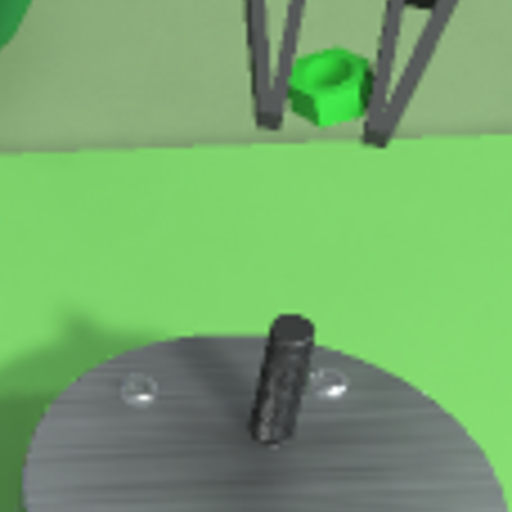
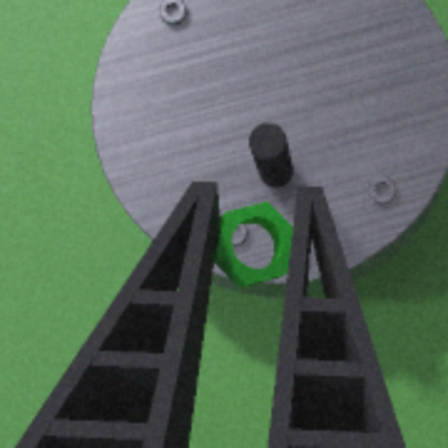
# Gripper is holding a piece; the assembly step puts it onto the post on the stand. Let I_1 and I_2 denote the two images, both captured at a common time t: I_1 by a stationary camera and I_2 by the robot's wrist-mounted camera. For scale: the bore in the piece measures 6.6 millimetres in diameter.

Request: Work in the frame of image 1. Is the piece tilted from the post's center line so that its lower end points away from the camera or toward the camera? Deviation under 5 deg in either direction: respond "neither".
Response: neither
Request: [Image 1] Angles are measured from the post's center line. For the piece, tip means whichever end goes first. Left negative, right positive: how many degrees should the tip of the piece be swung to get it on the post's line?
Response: -17°
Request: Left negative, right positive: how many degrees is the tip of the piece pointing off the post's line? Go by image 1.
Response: 17°
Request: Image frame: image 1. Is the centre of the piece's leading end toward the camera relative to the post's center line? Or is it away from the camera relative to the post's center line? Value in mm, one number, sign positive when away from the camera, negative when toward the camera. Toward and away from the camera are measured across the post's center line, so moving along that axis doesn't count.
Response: 21
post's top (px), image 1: [293, 327]
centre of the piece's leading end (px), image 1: [333, 102]
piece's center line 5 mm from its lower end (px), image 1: [328, 72]
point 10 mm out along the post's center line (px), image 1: [305, 272]
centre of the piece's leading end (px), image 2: [249, 248]
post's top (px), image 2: [267, 140]
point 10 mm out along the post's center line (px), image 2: [262, 121]
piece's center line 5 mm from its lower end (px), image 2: [257, 242]
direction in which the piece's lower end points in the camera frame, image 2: [-0.31, 0.17, 0.94]
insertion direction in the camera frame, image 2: [-0.02, 0.20, 0.98]
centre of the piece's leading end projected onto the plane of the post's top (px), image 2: [262, 273]
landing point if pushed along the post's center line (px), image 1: [307, 224]
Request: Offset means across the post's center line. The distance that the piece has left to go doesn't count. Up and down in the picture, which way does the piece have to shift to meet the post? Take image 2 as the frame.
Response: Up
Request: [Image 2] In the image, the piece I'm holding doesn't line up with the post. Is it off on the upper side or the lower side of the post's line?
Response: lower
